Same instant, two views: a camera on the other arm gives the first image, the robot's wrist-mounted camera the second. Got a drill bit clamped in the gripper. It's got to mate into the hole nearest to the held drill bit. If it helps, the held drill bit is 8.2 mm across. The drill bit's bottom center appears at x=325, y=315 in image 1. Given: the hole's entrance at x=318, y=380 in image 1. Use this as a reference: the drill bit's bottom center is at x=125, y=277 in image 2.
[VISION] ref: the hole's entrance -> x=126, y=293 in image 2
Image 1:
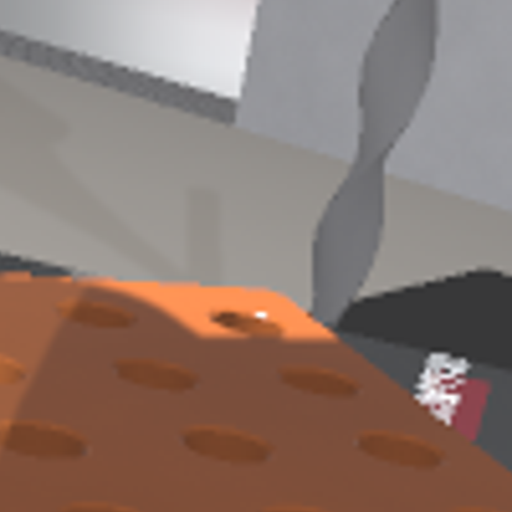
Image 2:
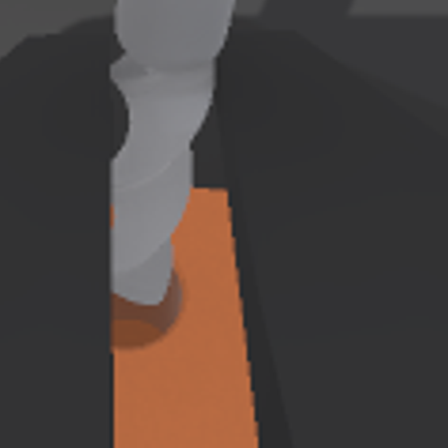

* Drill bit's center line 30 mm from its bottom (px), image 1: x=396, y=68
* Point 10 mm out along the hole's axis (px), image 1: x=336, y=304
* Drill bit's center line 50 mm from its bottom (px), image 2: x=168, y=41
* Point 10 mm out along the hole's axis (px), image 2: x=126, y=257
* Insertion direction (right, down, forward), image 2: [0.01, 0.44, 0.90]
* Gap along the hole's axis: 8.4 mm
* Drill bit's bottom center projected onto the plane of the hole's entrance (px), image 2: x=125, y=306
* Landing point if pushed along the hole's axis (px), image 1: x=309, y=380
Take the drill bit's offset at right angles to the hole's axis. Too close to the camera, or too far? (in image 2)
Too close.
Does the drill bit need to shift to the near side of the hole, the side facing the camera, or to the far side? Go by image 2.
far
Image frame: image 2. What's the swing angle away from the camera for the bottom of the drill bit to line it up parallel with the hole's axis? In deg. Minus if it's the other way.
+1
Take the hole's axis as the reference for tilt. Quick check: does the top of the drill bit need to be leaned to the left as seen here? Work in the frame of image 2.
Yes.
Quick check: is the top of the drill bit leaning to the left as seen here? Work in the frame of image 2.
No.
